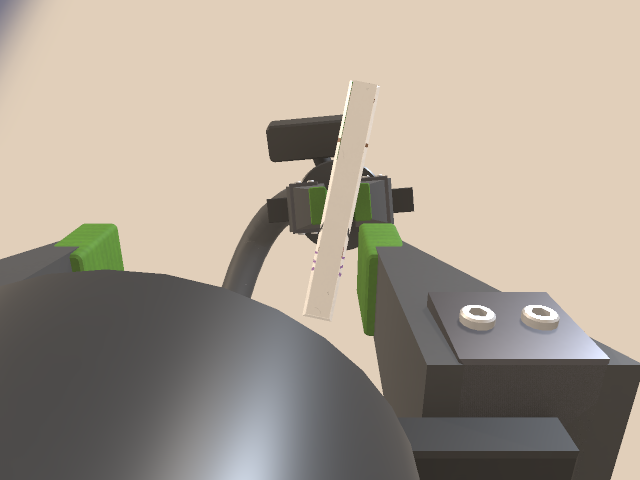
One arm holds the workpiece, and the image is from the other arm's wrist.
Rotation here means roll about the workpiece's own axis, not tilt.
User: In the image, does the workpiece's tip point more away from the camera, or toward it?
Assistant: toward

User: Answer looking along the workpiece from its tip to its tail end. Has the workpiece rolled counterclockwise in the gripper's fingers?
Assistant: no
